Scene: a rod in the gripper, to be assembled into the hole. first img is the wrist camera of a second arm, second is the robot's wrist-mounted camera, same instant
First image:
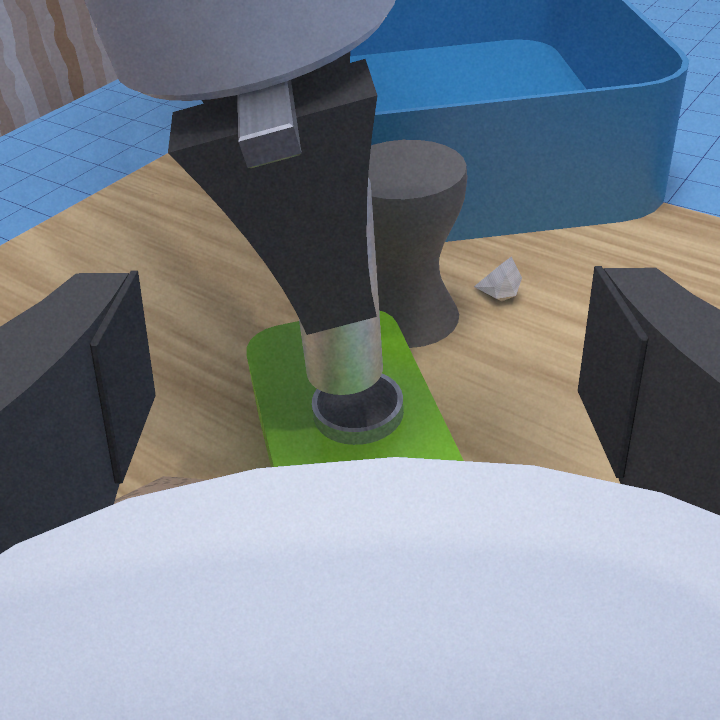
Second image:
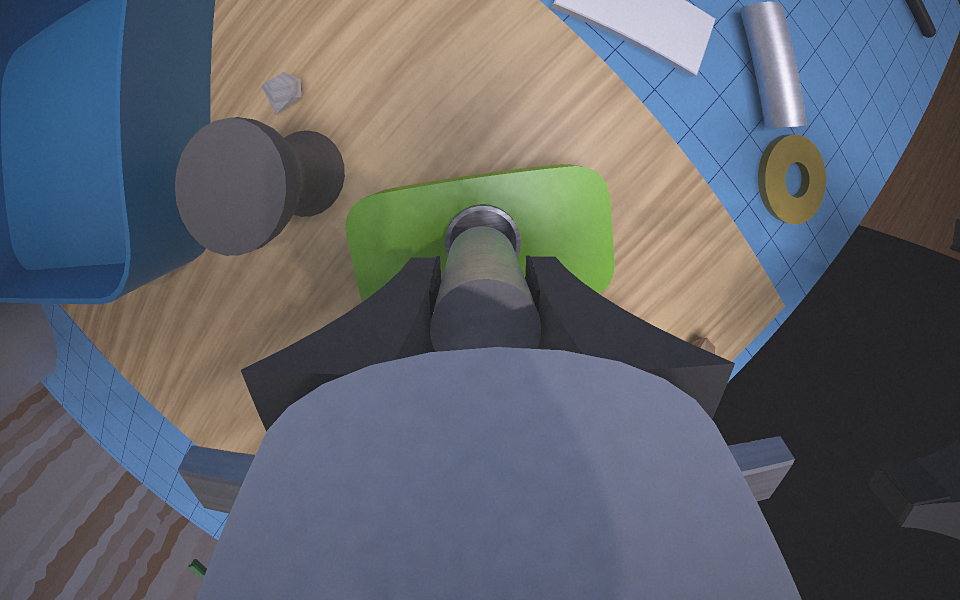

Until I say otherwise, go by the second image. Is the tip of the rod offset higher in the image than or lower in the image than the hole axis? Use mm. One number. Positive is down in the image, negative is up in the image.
3

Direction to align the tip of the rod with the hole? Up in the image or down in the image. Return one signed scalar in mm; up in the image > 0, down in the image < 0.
3

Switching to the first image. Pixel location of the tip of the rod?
[344, 369]

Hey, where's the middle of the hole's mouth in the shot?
[357, 399]

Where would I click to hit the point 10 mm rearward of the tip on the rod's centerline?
[341, 340]

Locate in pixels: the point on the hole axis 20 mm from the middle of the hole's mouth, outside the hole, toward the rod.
[352, 345]

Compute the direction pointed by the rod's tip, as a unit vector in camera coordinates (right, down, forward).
[0.07, 0.76, 0.64]

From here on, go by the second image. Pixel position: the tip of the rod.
[481, 259]

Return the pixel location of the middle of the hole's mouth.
[483, 243]

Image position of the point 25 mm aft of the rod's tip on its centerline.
[483, 283]

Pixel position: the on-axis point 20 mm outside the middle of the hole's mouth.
[484, 257]

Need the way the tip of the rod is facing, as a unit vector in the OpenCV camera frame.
[-0.01, -0.34, 0.94]

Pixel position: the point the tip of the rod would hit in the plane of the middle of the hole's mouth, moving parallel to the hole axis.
[481, 251]

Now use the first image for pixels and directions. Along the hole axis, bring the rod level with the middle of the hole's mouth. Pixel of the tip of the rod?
[347, 399]

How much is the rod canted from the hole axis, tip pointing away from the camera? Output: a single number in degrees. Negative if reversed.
0
